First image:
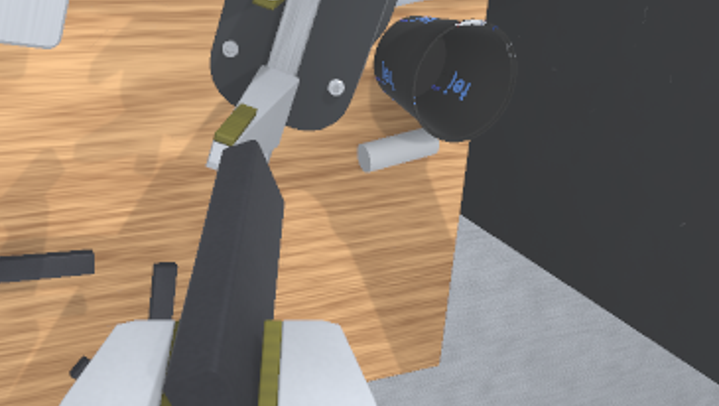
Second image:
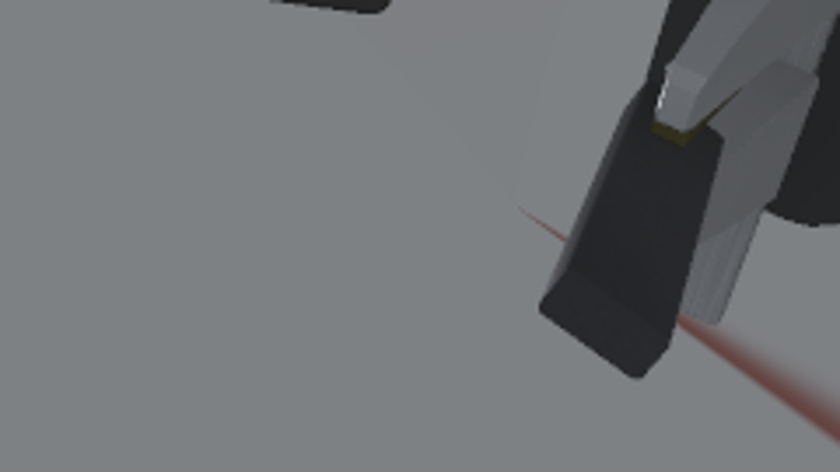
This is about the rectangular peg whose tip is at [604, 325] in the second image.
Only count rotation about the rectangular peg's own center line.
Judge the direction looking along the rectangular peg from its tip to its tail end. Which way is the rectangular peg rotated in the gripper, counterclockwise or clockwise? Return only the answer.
clockwise
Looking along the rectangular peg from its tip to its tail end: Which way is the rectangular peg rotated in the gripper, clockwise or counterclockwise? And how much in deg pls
clockwise, 19°
